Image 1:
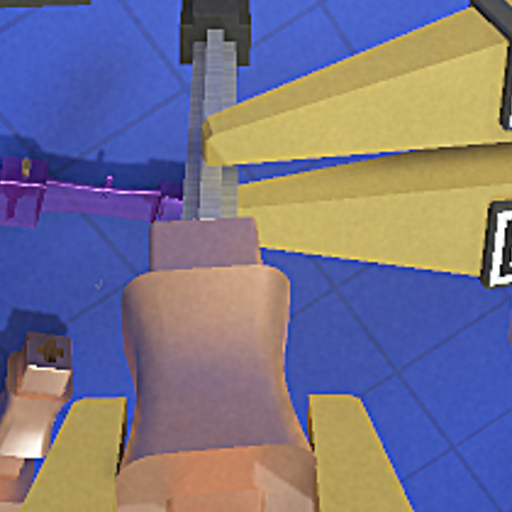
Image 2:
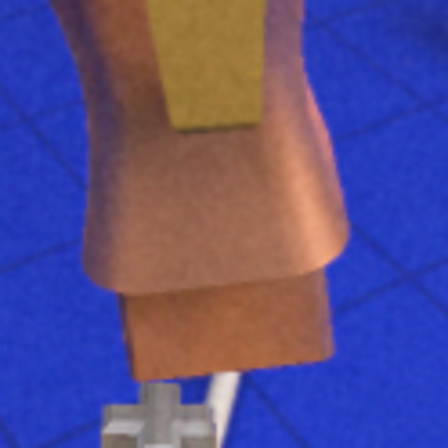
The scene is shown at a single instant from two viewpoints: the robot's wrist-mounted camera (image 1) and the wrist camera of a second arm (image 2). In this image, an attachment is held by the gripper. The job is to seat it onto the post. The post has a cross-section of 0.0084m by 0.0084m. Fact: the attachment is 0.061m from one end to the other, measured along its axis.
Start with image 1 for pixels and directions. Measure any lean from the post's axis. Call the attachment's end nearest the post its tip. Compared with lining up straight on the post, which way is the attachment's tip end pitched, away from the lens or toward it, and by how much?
Toward the lens, 8°
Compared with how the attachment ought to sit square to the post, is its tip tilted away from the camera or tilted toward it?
Toward it
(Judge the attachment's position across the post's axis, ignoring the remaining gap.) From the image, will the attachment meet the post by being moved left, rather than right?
No
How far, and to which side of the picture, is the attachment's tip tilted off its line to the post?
4° to the left
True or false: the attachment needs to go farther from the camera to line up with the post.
True
